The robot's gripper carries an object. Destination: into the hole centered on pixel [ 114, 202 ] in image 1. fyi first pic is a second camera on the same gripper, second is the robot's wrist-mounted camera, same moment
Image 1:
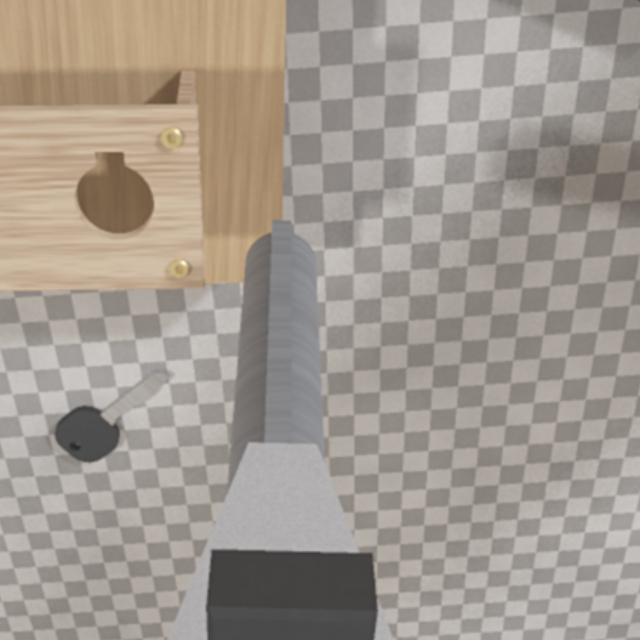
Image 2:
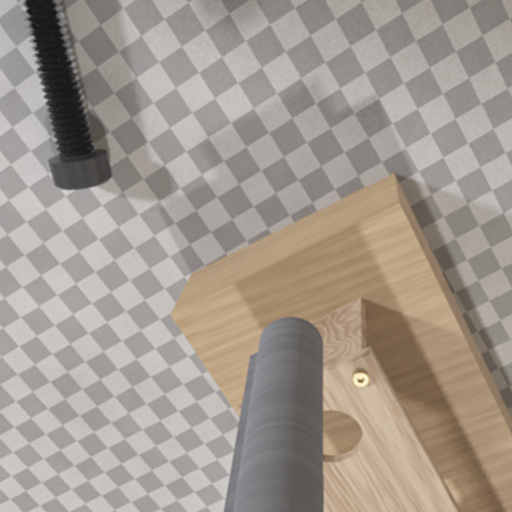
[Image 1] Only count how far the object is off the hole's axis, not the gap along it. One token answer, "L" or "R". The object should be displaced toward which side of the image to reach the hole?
L
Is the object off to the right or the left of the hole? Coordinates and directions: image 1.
It's off to the right.
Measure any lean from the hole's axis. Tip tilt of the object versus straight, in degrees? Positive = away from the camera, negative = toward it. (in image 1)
-2°
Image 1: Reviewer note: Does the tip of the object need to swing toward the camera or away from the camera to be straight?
The tip needs to swing 2° away from the camera.
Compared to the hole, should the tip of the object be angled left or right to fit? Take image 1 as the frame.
Left.
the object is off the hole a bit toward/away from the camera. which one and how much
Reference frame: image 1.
away, 4 mm
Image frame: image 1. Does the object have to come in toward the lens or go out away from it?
in
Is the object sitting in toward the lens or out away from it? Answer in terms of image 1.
out
